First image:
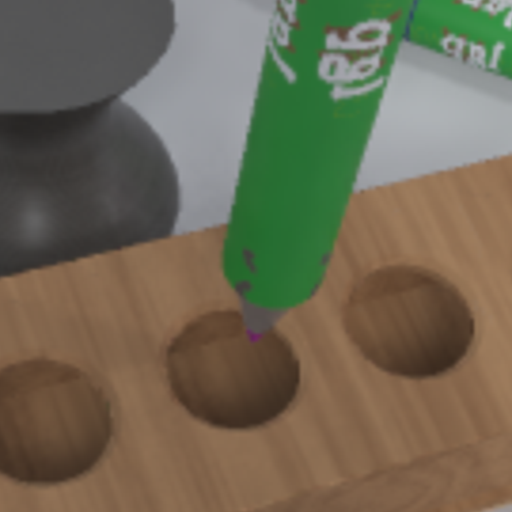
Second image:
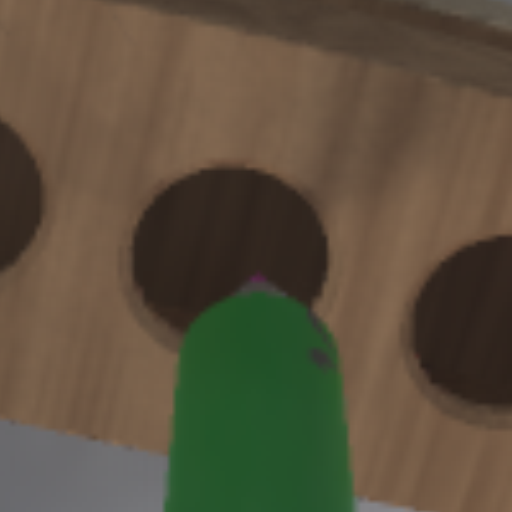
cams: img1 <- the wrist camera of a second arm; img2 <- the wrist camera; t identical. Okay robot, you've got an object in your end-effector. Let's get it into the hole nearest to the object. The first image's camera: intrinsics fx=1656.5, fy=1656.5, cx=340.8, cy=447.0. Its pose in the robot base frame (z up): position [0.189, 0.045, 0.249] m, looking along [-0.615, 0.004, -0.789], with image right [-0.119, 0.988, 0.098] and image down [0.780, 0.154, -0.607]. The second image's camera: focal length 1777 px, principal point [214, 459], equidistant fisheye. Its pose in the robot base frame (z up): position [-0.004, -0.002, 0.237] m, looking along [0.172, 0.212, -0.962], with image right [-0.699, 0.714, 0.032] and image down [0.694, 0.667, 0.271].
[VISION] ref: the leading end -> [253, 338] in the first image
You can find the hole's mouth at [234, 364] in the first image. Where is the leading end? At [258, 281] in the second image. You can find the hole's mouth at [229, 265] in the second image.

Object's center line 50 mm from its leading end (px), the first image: [302, 156]
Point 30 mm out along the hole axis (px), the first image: [259, 266]
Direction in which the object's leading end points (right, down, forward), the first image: [-0.18, 0.44, 0.88]
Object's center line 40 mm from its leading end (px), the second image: [259, 450]
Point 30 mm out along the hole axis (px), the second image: [227, 377]
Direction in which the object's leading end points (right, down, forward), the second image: [0.02, -0.46, 0.89]
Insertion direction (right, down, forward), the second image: [0.02, -0.46, 0.89]
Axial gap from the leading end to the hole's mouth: 5.5 mm
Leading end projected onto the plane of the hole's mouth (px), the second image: [257, 263]
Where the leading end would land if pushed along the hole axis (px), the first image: [249, 354]

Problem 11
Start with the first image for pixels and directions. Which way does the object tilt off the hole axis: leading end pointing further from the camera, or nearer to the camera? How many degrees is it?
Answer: 0°

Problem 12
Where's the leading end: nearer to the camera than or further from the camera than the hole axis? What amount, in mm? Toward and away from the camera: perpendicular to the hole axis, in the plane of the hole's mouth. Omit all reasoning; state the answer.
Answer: Further, 2.5 mm

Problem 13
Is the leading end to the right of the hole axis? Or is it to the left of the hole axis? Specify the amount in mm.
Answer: Right, 1.9 mm
